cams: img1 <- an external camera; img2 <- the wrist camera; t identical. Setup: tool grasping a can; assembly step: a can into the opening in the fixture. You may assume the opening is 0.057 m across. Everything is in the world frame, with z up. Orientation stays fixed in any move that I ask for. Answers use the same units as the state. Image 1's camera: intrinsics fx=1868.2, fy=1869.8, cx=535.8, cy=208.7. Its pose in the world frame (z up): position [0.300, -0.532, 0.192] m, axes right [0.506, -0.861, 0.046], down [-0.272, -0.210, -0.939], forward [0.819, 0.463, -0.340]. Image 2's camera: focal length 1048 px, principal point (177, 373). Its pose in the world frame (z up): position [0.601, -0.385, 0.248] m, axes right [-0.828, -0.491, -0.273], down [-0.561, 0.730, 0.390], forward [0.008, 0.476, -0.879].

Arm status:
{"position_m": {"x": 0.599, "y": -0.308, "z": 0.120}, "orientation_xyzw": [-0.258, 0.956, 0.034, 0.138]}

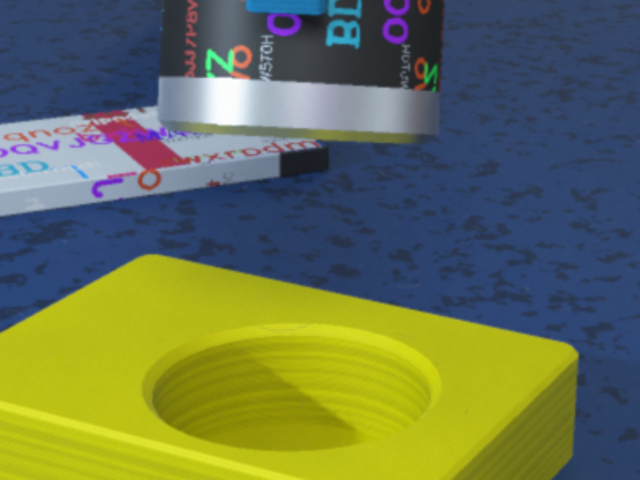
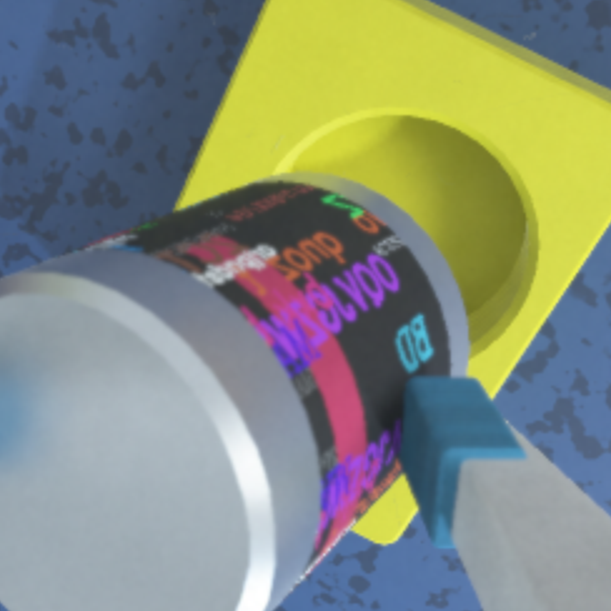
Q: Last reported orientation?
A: [-0.258, 0.956, 0.034, 0.138]

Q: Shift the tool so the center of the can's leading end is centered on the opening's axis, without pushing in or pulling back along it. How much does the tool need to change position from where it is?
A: {"x": -0.007, "y": -0.004, "z": 0.000}
